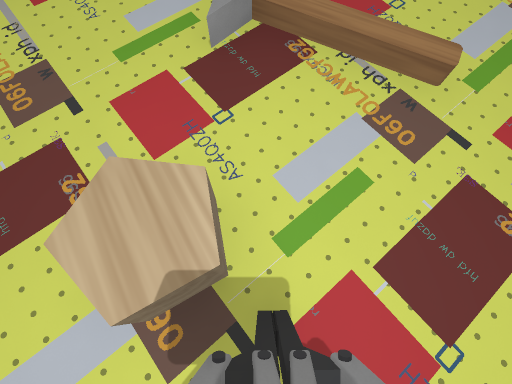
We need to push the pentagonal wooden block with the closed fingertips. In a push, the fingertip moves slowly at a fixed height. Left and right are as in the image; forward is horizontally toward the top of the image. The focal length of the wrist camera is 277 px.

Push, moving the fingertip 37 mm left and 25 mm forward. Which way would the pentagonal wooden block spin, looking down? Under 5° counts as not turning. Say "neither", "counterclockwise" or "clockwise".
neither
